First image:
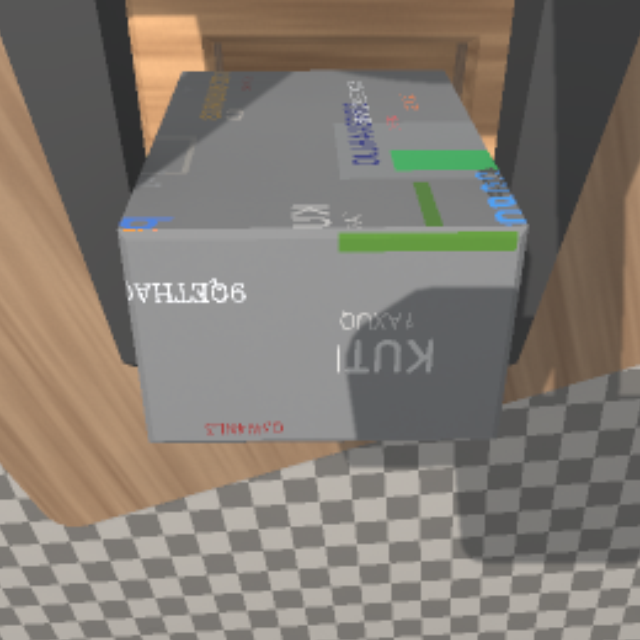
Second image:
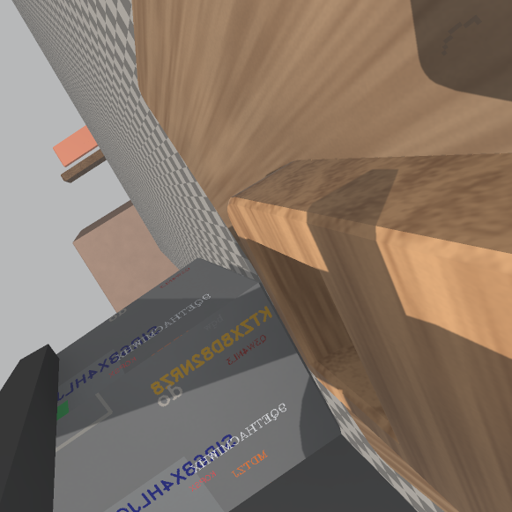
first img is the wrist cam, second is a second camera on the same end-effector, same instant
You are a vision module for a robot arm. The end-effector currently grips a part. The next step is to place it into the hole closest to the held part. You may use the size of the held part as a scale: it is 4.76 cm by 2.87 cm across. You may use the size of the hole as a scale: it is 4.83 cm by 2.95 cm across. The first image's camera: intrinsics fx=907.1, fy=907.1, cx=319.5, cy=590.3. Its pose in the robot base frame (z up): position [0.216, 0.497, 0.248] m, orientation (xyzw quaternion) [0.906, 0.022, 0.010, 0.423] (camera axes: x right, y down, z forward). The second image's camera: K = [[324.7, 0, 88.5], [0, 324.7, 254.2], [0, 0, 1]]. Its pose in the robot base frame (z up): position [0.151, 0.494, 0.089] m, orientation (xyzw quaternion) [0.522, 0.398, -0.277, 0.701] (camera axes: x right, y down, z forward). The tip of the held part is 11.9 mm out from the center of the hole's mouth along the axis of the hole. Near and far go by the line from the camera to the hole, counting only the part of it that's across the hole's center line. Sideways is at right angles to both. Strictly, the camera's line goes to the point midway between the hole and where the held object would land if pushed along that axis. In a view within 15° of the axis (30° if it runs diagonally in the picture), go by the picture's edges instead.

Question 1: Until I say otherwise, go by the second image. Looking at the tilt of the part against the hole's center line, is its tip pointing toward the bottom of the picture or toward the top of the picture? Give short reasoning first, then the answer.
Tip at (265, 335)
50 mm back along its center line: (115, 438)
If it were straight, that would be at (109, 415)
The difference has a component of 22.3 px toward the bottom of the picture
At about 3.94 px/mm, that's 22.3 / 3.94 = 5.7 mm
Its tail end leans asin(5.7 / 50) = 7° that way, so its tip points toward the top of the picture
So: up
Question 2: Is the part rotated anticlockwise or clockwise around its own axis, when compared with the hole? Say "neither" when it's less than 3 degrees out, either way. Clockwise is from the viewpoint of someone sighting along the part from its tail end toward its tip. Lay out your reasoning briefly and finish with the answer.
Across its tip, its midline runs from (227, 269) to (298, 394)
Matched to the hole, that would run from (227, 269) to (298, 394)
So it's rolled about 0°
So: neither
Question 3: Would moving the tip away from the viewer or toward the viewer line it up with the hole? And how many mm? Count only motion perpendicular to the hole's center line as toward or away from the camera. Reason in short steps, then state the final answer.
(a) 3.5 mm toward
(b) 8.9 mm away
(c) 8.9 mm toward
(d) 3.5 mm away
The second image: tip at (265, 335), hole at (312, 328)
The first image: tip at (313, 153), hole at (339, 127)
Let g be the gap along the axis, d the offset away from the second image's camera, and s the offset downward in the second image
s ≈ -3.8 mm
In the second image it looks 10.6 mm out along the axis: 0.96 g + 0.27 d = 10.6
In the first image it looks 4.2 mm out along the axis: 0.39 g + 0.74 d - 0.55 s = 4.2
Solving: g = 12.0 mm, d = -3.5 mm
So: d
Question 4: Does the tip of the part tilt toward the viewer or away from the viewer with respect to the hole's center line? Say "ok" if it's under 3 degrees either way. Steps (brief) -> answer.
If it were straight, the part would be seen about 80° from end-on
It's seen about 74° from end-on
Its tail end leans 80 - 74 = 6° toward the viewer, so its tip points away from the viewer
So: away
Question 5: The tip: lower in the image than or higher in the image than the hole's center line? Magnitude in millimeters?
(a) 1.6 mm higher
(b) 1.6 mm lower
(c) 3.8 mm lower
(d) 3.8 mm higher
d
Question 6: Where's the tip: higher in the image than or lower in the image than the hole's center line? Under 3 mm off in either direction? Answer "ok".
higher
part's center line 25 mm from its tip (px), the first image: (315, 197)
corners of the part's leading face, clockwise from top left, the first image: (188, 76), (437, 74), (426, 223), (201, 226)
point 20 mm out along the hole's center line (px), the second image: (246, 362)
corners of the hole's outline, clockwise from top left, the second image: (249, 243), (316, 274), (389, 432), (310, 362)
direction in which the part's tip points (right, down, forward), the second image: [0.83, -0.56, 0.01]
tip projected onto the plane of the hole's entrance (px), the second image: (306, 314)
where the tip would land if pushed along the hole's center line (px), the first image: (313, 126)
